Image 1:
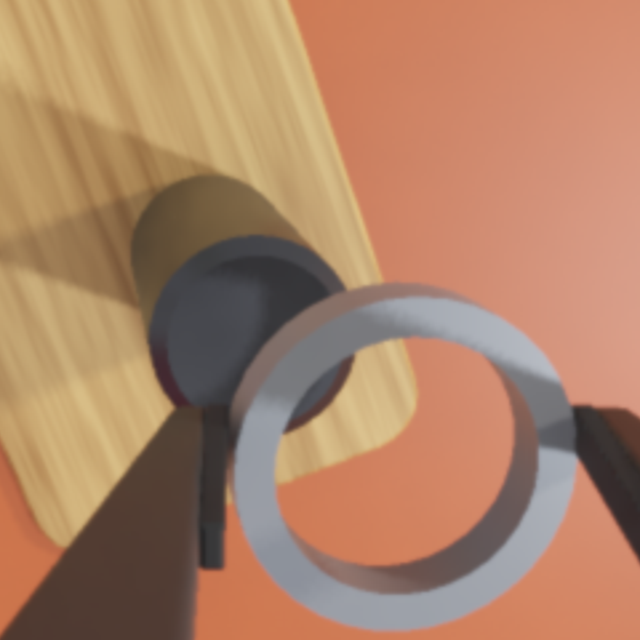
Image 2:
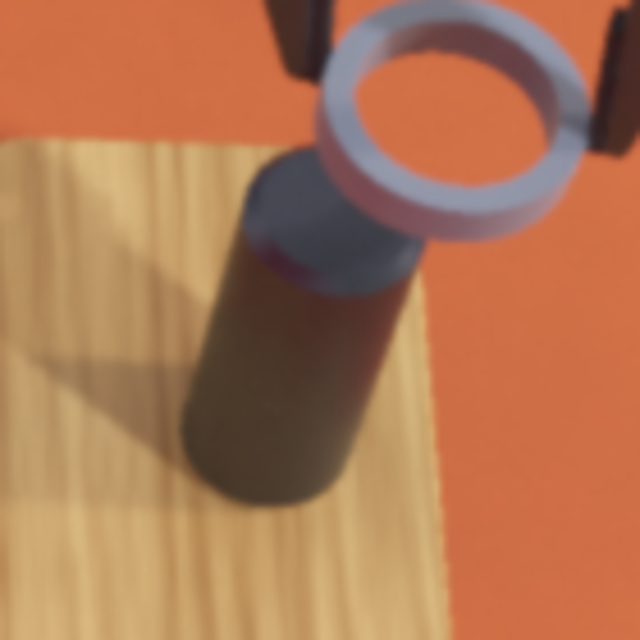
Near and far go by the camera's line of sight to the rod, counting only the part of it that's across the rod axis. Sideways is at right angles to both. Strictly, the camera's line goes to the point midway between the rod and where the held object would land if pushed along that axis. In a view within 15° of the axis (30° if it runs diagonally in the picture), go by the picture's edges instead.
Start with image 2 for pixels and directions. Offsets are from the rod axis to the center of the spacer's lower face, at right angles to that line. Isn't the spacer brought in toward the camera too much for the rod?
Yes
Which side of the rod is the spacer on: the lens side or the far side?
the lens side
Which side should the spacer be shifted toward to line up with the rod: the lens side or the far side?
the far side
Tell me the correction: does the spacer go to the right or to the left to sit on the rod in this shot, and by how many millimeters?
To the left, 9.5 millimeters
